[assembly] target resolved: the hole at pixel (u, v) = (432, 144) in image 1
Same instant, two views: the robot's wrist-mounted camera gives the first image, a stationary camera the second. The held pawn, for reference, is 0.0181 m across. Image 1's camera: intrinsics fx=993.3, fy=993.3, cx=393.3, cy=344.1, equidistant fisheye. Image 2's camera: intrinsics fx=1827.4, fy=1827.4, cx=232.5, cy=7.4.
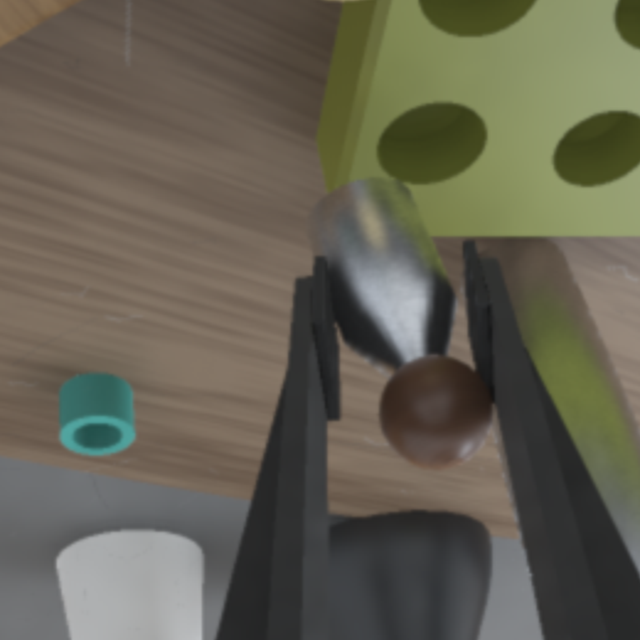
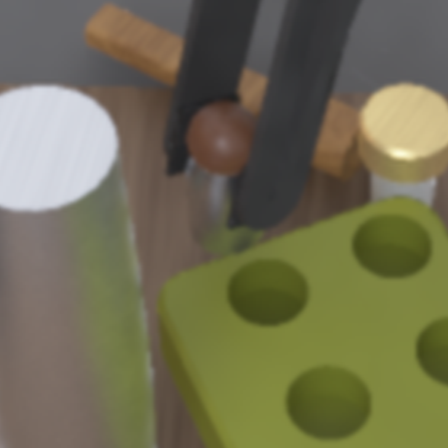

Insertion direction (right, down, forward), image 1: [-0.19, -0.81, 0.55]
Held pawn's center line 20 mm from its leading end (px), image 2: (225, 178)
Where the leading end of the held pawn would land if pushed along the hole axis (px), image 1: (346, 161)
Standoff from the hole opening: 12.1 mm
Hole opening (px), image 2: (268, 292)
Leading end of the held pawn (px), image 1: (358, 213)
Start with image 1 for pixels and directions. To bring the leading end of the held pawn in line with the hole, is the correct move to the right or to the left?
Right
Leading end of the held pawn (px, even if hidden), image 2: (226, 221)
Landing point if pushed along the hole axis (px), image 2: (227, 252)
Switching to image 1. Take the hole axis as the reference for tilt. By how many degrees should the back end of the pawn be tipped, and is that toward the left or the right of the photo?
6°, toward the left.
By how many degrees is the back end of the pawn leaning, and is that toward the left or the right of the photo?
6°, toward the right.
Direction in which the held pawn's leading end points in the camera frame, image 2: [0.01, 0.58, 0.81]
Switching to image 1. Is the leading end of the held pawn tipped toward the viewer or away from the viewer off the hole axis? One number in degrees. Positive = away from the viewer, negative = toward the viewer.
-6
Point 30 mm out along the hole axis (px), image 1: (475, 282)
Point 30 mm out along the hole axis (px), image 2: (268, 212)
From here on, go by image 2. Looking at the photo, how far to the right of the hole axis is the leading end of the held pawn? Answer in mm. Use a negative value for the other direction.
-9.4
